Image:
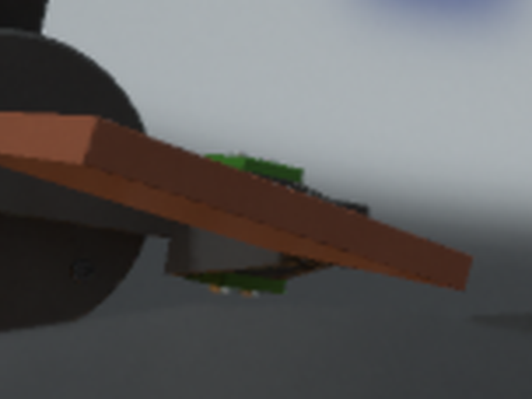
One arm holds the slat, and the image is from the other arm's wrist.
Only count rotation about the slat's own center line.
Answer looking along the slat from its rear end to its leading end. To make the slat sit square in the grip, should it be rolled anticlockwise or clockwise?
Clockwise

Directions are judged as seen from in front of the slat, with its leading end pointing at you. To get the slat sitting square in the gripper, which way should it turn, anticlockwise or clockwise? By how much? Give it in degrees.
Anticlockwise, 7 deg

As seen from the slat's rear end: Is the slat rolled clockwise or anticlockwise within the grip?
Anticlockwise

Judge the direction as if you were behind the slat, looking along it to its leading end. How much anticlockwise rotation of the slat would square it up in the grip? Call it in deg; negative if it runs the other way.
-7
